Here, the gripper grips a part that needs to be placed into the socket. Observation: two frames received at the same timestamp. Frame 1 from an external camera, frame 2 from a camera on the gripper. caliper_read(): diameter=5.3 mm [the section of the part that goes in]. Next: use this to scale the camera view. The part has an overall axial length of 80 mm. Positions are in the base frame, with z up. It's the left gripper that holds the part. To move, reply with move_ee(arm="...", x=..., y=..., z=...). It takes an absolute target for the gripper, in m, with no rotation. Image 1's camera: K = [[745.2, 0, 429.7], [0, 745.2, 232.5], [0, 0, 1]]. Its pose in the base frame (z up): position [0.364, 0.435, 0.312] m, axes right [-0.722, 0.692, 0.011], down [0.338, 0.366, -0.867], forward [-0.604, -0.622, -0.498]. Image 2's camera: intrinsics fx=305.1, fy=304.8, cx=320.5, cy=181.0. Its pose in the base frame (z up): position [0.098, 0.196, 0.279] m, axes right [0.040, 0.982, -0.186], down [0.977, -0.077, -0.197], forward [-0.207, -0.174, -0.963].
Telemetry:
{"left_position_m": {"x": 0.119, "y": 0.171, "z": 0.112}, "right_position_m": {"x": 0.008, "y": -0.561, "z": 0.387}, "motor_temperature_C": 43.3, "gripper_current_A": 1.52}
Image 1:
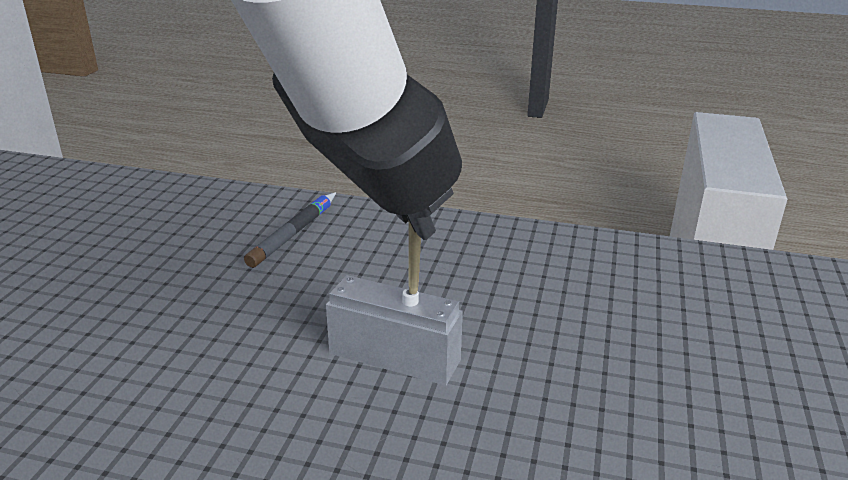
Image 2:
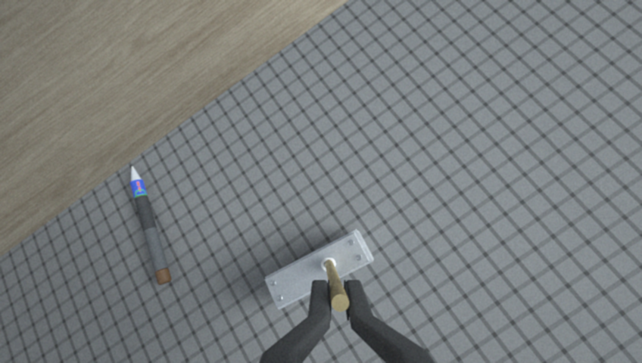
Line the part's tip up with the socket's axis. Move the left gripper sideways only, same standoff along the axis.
move_ee(arm="left", x=0.120, y=0.170, z=0.112)
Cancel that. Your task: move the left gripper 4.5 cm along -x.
move_ee(arm="left", x=0.074, y=0.171, z=0.112)
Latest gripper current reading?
1.52 A
